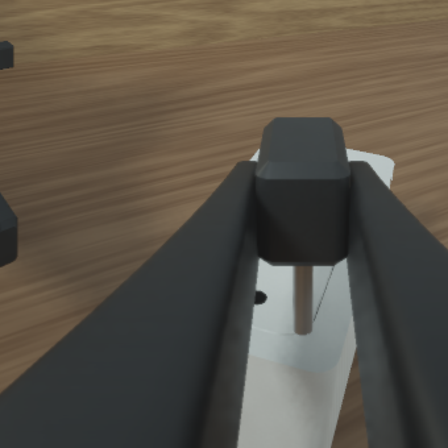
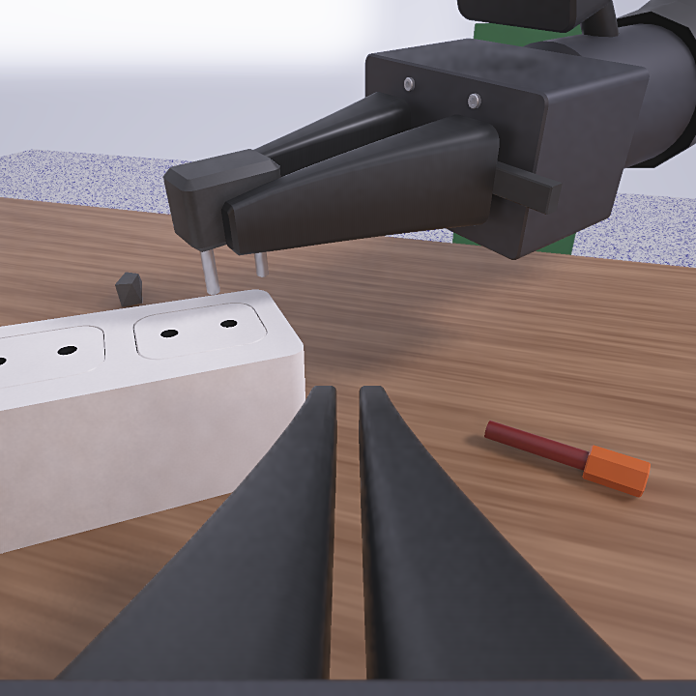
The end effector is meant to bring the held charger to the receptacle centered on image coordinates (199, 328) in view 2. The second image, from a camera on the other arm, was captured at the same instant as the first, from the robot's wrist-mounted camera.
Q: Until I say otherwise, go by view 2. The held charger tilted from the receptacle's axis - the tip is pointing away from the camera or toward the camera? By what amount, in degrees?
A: 6.9° away
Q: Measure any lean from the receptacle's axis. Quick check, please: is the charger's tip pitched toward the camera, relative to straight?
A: No
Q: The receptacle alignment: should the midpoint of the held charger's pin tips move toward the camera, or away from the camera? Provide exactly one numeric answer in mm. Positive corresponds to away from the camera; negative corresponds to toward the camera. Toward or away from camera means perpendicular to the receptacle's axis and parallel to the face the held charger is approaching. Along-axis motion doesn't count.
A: -15.8
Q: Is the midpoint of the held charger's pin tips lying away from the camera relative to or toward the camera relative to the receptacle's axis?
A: Away
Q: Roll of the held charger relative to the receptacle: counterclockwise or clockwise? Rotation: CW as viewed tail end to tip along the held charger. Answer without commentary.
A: Counterclockwise
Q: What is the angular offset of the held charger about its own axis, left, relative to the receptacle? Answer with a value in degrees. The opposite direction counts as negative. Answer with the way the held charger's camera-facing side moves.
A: -15.0
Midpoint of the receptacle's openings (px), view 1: [268, 275]
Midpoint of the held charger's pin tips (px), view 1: [302, 304]
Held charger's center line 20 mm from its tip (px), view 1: [302, 228]
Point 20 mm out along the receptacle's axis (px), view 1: [273, 212]
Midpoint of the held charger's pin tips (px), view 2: [238, 283]
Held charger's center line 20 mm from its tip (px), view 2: [231, 229]
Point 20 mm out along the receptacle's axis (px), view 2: [191, 270]
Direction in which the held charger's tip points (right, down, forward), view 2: [0.01, 0.80, 0.60]
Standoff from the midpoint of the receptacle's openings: 7.9 mm
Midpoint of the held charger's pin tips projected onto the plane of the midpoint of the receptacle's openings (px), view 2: [240, 304]
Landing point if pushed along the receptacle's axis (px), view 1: [299, 329]
